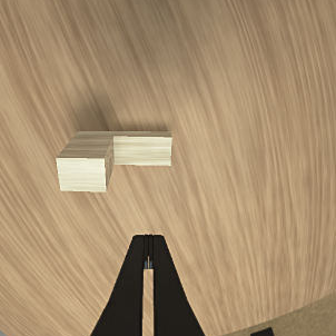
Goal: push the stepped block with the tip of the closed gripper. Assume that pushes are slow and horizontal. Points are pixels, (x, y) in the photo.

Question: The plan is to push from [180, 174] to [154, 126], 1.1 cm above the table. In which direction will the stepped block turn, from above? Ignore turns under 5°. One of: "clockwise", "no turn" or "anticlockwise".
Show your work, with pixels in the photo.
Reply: In the photo, it goes mostly up.
The center of mass is at [104, 155]. Projected to the push's height, it's at [107, 148].
The push's line passes right of the center of mass.
Pushing up, right of the center of mass, turns it counterclockwise.
Answer: anticlockwise
